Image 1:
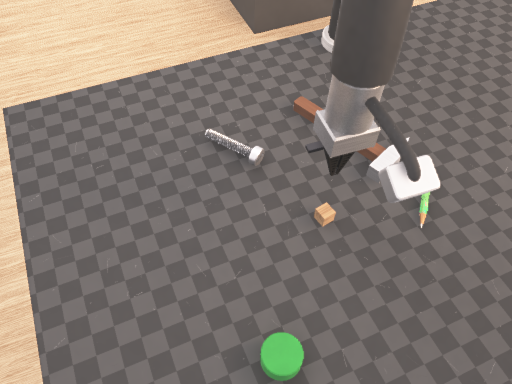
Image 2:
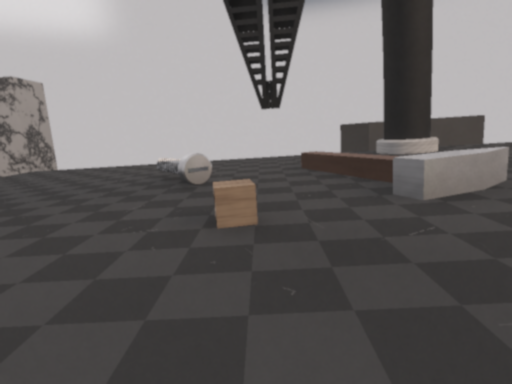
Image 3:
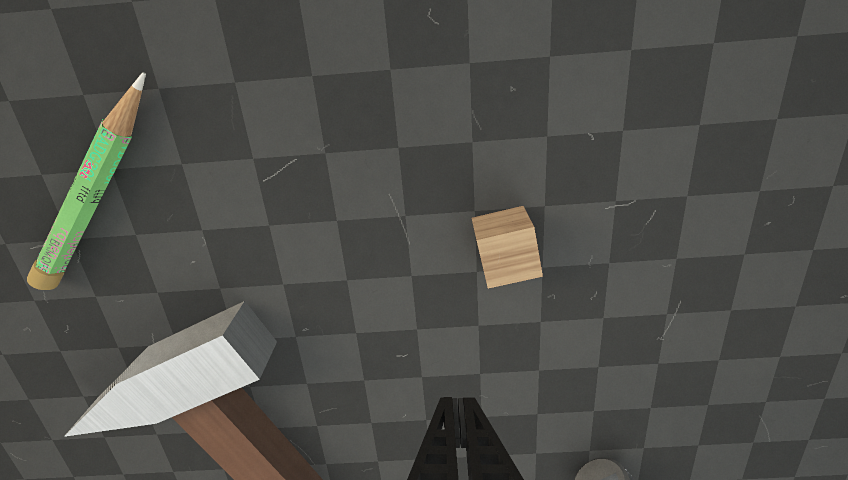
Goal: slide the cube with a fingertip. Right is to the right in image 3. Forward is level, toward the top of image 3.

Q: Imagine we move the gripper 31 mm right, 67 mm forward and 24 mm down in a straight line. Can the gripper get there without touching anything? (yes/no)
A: yes
